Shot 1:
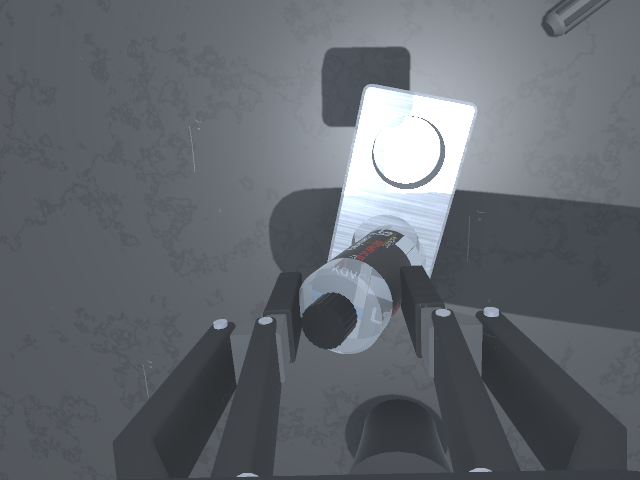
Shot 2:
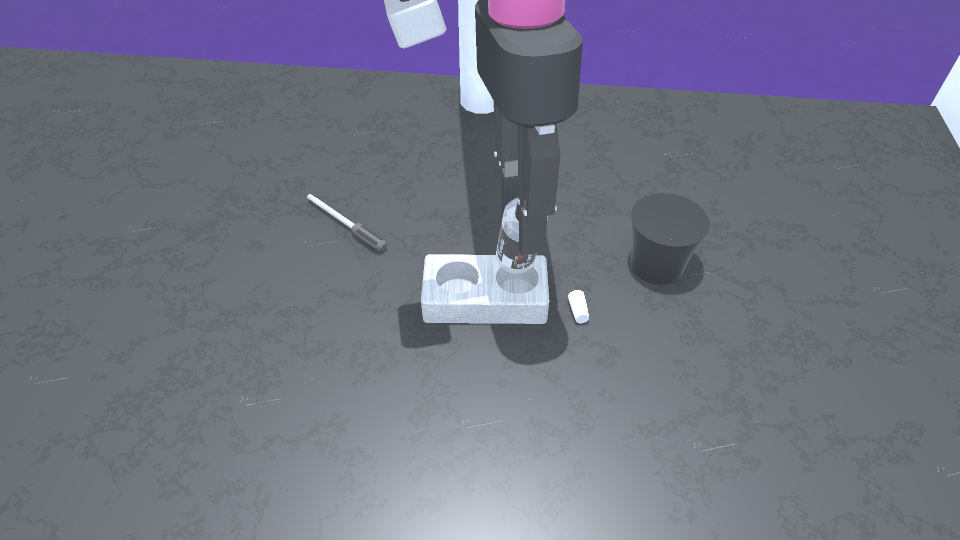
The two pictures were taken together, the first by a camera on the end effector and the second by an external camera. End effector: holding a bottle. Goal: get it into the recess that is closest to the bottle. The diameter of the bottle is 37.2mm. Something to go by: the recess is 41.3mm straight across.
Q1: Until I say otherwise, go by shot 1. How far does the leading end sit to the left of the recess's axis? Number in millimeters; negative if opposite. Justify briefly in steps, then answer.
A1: Leading end at [393, 257], recess at [384, 247]
Gap along the axis ≈ 24.2 mm
Pushed straight in, it lands at [393, 245]
Its miss has a component of 8.1 px to the right
Scale that way ≈ 1.67 px/mm
Offset = 8.1 / 1.67 = 4.9 mm
Answer: -4.9
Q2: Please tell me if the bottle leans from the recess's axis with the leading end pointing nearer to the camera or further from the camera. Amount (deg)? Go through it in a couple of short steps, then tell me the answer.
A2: Leading end at [393, 257]
50 mm back along its center line: [360, 289]
If it were straight, that would be at [393, 290]
The difference has a component of 1.6 px further from the camera
At about 2.08 px/mm, that's 1.6 / 2.08 = 0.8 mm
Its tail end leans asin(0.8 / 50) = 1° that way, so its leading end points nearer to the camera
Answer: nearer, 1 degree
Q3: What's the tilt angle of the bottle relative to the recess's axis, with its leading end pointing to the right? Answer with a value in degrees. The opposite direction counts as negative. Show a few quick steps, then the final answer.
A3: Leading end at [393, 257]
50 mm back along its center line: [360, 289]
If it were straight, that would be at [393, 290]
The difference has a component of 32.8 px to the left
At about 2.25 px/mm, that's 32.8 / 2.25 = 14.6 mm
Its tail end leans asin(14.6 / 50) = 17° that way, so its leading end points to the right
Answer: +17
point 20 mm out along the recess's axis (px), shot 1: [384, 257]
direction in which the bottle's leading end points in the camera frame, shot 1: [0.44, -0.26, 0.86]
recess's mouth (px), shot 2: [517, 277]
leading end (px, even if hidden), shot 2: [515, 256]
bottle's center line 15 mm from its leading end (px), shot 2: [517, 249]
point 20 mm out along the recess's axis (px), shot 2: [518, 263]
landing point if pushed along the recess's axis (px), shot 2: [514, 274]
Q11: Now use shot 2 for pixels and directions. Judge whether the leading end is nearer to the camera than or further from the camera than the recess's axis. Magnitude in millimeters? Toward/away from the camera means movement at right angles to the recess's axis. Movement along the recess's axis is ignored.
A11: further, 4.2 mm
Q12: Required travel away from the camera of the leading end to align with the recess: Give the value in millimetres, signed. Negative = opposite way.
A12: -4.2
